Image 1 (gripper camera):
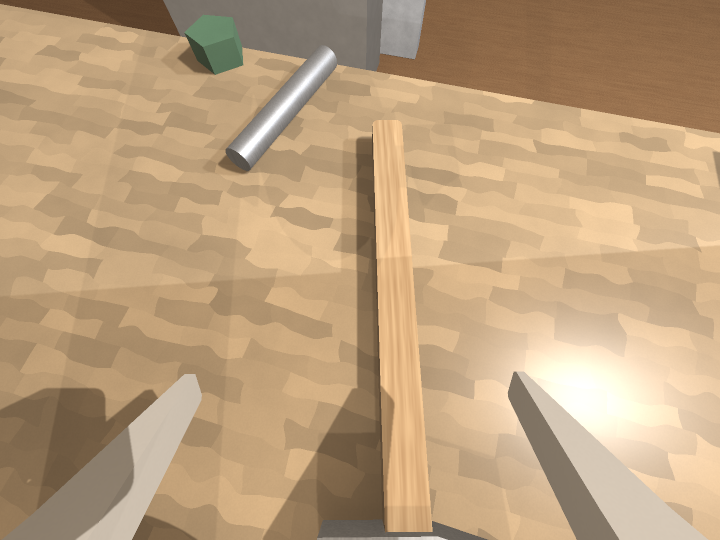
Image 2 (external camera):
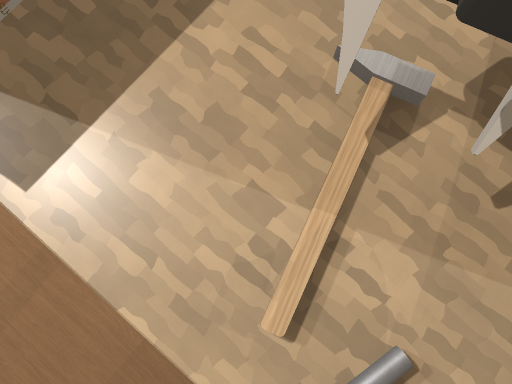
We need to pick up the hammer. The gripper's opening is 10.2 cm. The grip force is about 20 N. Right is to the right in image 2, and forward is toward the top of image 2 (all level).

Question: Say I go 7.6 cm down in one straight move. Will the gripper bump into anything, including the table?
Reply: Yes.
